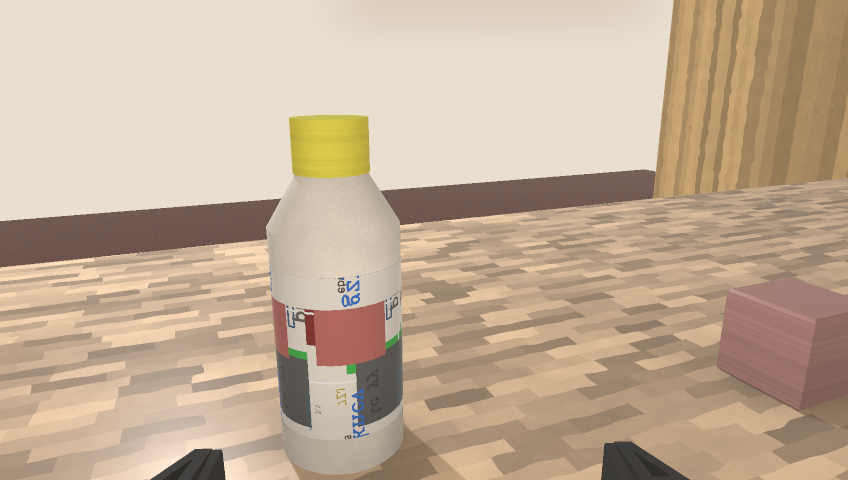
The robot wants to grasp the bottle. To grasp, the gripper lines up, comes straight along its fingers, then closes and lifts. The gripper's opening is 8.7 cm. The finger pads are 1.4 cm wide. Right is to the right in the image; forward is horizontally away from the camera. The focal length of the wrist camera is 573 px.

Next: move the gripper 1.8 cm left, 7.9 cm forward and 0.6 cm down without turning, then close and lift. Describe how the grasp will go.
It slips out as the fingers close.

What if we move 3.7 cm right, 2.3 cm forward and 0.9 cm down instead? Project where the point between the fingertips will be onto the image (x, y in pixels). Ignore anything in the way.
(549, 441)
